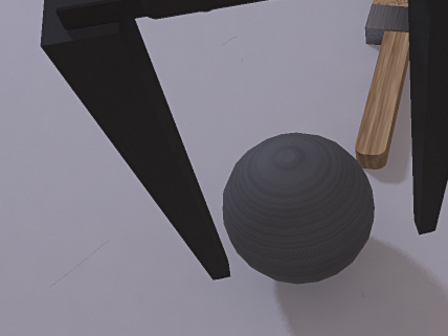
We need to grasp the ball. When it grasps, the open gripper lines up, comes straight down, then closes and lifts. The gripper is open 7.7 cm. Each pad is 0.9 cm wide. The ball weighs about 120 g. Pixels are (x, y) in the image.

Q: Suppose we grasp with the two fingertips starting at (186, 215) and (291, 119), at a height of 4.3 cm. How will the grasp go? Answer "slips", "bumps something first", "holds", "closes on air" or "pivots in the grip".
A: slips
